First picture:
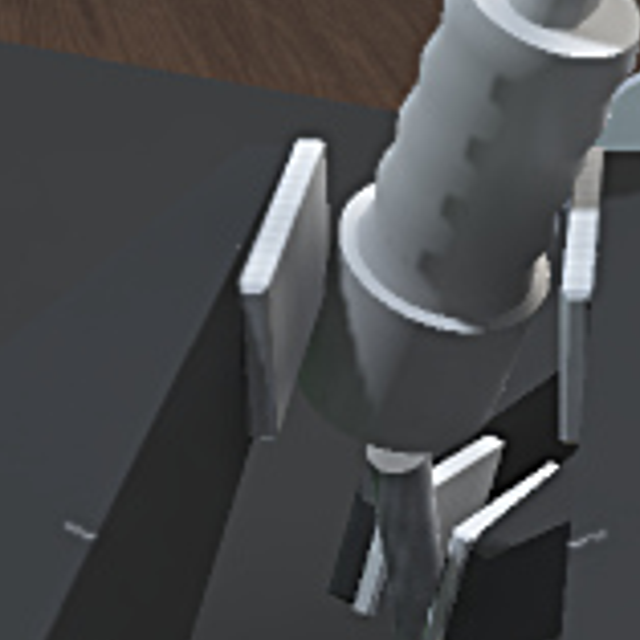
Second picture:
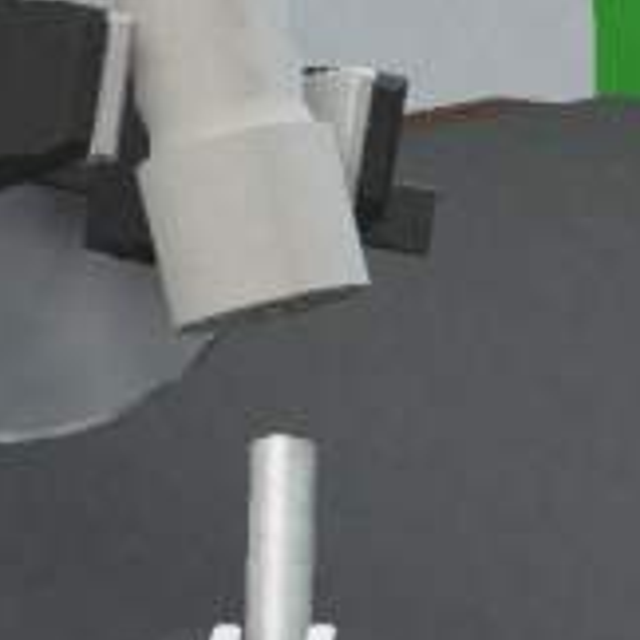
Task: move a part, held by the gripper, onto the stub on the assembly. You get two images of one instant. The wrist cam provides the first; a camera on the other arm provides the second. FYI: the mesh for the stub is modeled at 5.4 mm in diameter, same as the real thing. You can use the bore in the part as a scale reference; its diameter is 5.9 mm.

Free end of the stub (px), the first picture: (397, 446)
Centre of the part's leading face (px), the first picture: (393, 374)
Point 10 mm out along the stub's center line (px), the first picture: (388, 379)
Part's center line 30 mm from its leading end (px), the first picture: (509, 102)
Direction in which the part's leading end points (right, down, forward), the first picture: [-0.37, 0.78, 0.51]
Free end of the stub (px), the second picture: (283, 446)
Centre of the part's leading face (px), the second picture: (273, 311)
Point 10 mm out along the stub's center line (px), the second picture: (286, 335)
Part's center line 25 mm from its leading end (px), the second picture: (204, 27)
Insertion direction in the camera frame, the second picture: [0.00, 0.96, -0.26]
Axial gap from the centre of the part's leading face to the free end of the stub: 12 mm
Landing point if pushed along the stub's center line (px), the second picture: (269, 449)
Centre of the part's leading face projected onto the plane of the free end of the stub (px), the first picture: (405, 458)

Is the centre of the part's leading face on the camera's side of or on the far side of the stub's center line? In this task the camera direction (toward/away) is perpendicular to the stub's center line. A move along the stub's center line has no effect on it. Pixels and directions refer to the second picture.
Far side

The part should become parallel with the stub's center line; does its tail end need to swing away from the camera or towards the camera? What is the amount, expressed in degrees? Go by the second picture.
Away, 16°

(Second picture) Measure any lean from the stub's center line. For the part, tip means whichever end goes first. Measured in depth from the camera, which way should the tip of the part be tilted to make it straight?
Toward the camera

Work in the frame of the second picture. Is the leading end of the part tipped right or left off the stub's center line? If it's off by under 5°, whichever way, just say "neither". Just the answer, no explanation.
Right

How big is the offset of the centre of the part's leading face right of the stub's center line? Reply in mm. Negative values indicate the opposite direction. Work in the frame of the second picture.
-1

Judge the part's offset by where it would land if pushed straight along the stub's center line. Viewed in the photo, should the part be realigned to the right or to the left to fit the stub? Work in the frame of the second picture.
Right

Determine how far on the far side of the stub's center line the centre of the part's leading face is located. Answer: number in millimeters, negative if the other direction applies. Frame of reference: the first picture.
-1
